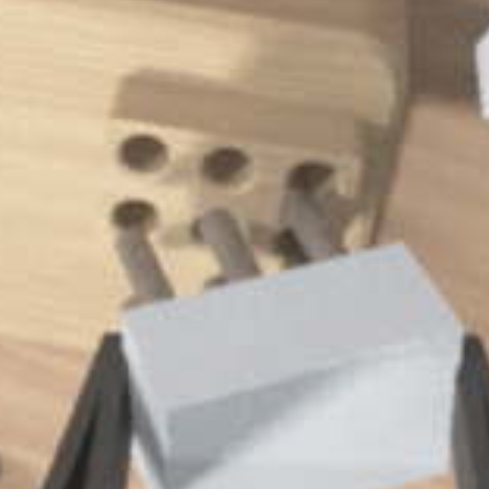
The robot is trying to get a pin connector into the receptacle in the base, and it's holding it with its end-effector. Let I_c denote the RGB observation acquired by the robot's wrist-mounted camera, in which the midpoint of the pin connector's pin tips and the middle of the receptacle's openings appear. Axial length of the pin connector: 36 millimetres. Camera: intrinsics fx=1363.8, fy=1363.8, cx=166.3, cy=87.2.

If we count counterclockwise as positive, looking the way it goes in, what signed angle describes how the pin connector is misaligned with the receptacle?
9°

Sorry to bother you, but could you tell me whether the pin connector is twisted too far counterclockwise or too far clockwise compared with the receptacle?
Counterclockwise

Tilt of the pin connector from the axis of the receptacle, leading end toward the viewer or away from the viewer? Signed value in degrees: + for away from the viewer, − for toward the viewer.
5

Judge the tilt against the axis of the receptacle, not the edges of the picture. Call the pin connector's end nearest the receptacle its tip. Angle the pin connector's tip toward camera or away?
toward

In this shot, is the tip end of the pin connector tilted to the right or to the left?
It's tilted to the left.

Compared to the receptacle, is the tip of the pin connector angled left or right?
Left.

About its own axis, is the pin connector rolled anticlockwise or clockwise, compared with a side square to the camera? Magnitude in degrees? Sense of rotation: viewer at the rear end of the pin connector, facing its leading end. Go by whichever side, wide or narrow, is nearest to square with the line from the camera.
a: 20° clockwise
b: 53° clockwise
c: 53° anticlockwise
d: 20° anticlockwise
a

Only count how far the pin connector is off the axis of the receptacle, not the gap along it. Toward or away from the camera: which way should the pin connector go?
Toward the camera

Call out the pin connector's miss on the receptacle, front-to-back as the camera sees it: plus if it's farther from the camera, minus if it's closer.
+3.4 mm
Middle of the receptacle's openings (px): (223, 203)
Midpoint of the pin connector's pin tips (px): (215, 254)
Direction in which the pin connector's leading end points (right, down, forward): [-0.30, -0.52, 0.80]
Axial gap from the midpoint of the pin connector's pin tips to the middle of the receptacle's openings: 7.2 mm
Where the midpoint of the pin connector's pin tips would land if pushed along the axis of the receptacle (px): (220, 220)
